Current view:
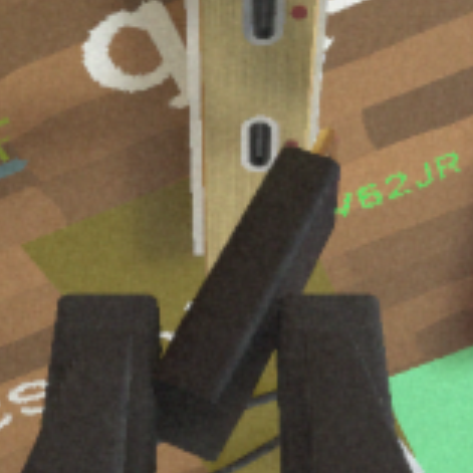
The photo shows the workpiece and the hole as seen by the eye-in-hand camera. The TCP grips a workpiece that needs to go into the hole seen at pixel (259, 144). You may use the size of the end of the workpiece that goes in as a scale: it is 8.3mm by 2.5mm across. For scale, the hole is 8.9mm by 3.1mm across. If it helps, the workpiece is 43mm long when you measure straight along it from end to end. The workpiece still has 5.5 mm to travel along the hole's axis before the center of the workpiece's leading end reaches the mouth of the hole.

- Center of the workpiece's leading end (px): (328,150)
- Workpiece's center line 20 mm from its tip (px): (269,260)
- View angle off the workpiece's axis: 47°
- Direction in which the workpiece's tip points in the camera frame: [0.41, -0.62, 0.67]
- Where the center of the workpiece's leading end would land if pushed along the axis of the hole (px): (325,120)
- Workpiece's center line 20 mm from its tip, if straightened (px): (341,272)
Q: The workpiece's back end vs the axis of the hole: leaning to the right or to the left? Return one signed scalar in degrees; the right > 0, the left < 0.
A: -24
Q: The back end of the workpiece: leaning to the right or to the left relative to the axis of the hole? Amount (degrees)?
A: 24° left
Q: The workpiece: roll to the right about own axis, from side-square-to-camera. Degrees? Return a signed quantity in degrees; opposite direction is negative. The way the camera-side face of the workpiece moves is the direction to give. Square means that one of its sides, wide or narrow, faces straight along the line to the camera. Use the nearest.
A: -16
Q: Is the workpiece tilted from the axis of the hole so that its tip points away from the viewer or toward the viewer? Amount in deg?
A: 2° away
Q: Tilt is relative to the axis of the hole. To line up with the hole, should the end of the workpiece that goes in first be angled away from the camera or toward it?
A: toward
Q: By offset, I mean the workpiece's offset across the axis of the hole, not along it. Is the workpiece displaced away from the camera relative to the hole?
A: No
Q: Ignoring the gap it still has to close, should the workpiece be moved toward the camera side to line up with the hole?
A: No
